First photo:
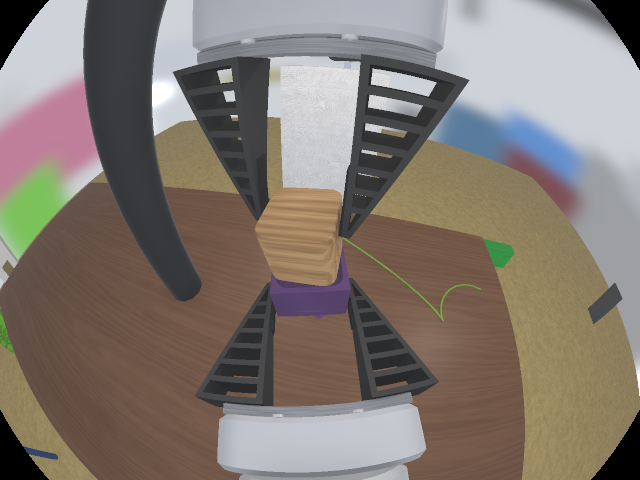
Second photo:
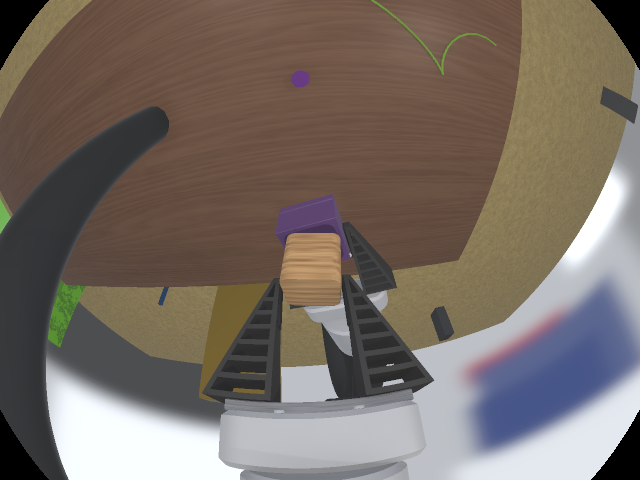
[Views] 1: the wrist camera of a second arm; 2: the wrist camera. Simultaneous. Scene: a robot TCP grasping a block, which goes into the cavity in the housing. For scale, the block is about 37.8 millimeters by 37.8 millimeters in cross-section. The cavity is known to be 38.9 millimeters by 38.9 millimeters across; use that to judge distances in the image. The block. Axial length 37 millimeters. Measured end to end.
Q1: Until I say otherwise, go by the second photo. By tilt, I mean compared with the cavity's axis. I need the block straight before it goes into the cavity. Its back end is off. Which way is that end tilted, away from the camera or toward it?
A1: Away from the camera.
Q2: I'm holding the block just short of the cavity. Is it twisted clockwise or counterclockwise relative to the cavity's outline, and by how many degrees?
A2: Clockwise, 15 degrees.
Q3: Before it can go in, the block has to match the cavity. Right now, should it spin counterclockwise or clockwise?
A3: counterclockwise
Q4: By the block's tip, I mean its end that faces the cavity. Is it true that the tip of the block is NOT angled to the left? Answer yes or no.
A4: yes
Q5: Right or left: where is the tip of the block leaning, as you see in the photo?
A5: right
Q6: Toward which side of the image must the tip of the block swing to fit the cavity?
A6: Left
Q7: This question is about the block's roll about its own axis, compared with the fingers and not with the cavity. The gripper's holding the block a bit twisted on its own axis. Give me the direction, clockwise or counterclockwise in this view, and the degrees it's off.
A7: Counterclockwise, 3°
